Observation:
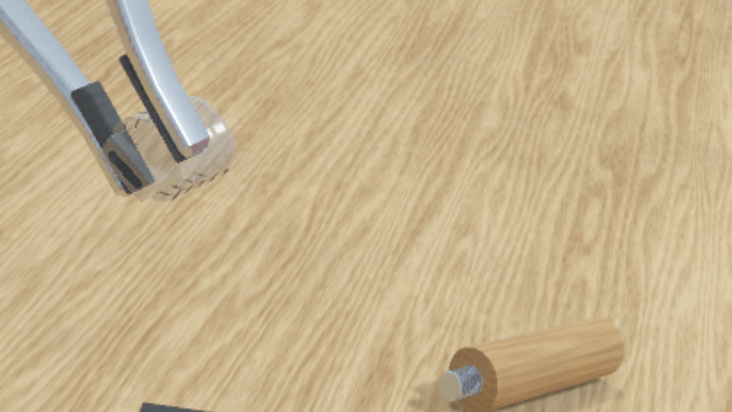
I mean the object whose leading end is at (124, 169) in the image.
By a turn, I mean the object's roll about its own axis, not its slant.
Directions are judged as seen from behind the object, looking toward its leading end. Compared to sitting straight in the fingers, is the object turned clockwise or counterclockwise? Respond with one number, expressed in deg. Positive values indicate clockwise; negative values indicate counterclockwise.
17.8
